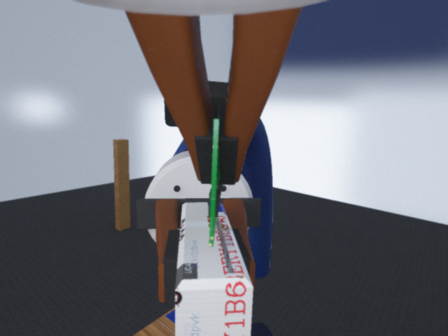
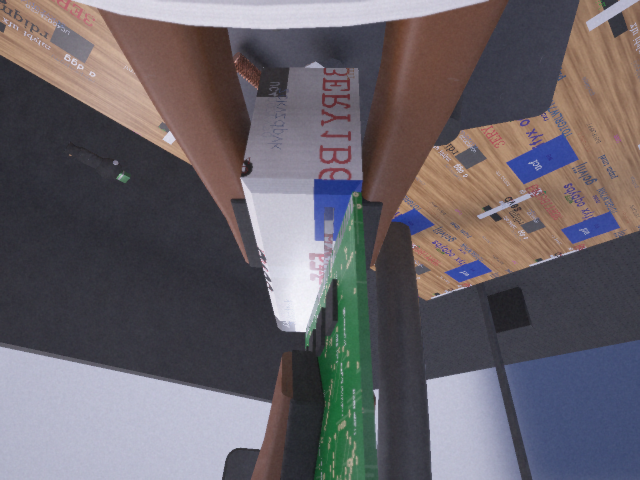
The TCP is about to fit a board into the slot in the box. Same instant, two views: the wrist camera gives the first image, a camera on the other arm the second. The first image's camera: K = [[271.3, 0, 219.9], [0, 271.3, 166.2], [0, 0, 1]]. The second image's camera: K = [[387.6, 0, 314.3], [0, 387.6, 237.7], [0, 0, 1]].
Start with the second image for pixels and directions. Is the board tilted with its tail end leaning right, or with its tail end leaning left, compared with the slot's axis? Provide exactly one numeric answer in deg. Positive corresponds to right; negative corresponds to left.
1

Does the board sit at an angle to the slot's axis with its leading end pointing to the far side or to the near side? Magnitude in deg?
Near side, 1°

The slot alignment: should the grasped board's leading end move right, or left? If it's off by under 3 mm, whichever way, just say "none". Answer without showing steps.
none

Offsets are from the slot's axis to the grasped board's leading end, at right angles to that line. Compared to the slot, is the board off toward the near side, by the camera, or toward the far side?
Toward the near side, 10.5 mm.

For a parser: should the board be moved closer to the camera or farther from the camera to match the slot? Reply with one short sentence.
It should be moved farther from the camera.

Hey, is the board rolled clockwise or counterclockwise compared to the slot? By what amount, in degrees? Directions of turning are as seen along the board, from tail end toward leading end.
Clockwise, 9°

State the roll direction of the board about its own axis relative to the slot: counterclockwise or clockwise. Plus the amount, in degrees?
Clockwise, 9°

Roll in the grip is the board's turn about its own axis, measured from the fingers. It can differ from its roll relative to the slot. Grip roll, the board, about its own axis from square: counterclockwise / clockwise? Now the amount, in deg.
0°
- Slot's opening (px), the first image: (219, 229)
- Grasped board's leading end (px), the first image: (216, 212)
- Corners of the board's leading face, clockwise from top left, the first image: (218, 193), (221, 193), (213, 245), (209, 245)
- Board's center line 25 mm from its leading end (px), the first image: (218, 162)
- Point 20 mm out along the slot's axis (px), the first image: (220, 186)
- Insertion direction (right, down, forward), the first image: [-0.03, 0.98, 0.18]
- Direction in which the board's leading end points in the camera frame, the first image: [-0.05, 0.98, 0.19]
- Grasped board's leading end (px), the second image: (325, 279)
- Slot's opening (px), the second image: (327, 284)
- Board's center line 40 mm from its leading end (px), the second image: (324, 462)
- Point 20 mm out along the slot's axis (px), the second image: (325, 356)
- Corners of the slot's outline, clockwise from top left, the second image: (324, 209), (334, 210), (328, 329), (322, 329)
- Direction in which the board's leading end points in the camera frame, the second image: [0.02, -0.83, 0.55]
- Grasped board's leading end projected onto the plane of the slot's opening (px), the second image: (325, 266)
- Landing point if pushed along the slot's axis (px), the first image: (216, 220)

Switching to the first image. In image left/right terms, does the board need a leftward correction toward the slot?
No

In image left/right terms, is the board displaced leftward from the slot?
Yes
